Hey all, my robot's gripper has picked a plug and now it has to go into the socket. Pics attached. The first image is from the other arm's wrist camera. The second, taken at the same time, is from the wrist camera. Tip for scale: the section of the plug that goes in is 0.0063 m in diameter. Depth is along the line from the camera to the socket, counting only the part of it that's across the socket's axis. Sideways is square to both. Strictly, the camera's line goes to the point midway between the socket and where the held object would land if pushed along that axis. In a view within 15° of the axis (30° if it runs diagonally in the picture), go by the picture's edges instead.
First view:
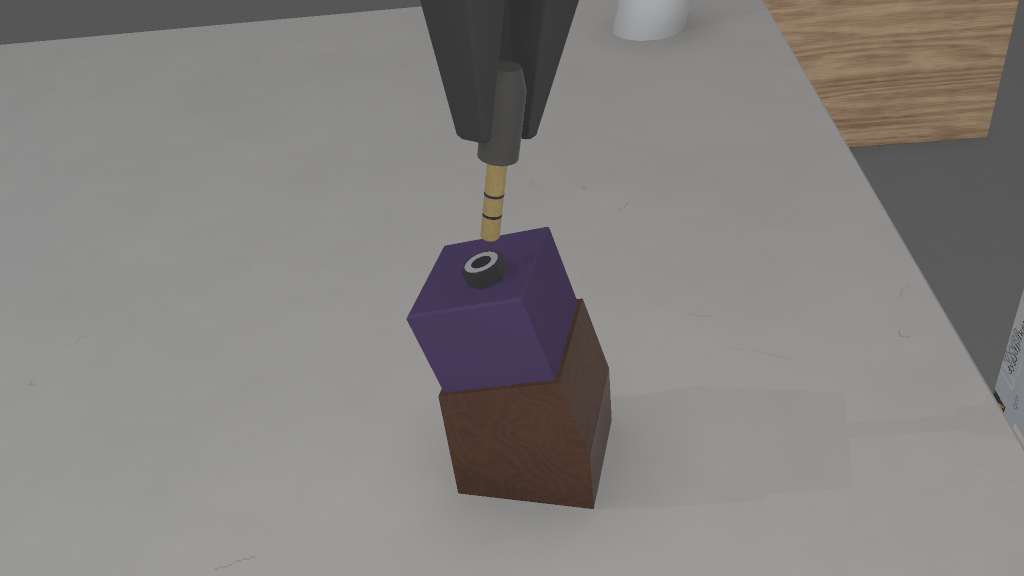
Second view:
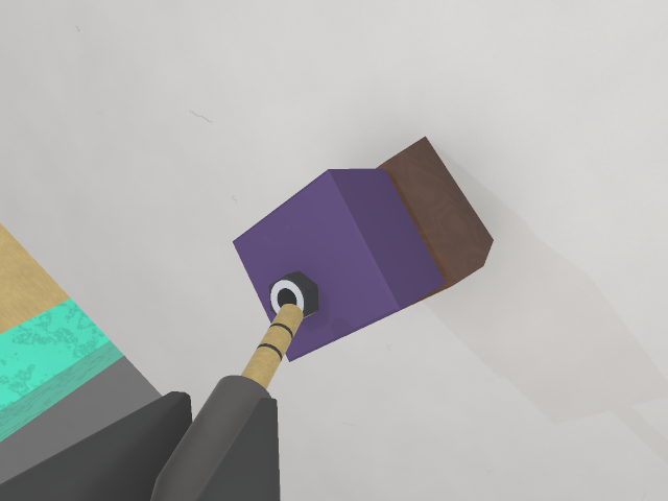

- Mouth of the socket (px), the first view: [481, 262]
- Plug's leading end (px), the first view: [489, 238]
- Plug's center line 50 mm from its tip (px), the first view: [504, 95]
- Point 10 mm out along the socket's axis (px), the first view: [470, 236]
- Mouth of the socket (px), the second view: [287, 300]
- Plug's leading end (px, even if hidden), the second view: [293, 311]
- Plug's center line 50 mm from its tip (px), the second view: [196, 485]
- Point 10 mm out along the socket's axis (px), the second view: [262, 309]
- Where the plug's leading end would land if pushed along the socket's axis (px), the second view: [305, 306]
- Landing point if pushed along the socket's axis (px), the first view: [495, 251]
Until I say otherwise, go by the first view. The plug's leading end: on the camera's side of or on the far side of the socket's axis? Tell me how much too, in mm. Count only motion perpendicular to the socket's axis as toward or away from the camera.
Far side, 3 mm
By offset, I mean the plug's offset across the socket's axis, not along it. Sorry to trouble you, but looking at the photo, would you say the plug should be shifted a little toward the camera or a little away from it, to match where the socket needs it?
toward
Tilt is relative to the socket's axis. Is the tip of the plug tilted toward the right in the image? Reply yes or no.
no
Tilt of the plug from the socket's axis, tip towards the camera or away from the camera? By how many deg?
Away, 10°
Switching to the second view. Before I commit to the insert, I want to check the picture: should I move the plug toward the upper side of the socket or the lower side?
Move it toward the upper side in the picture.
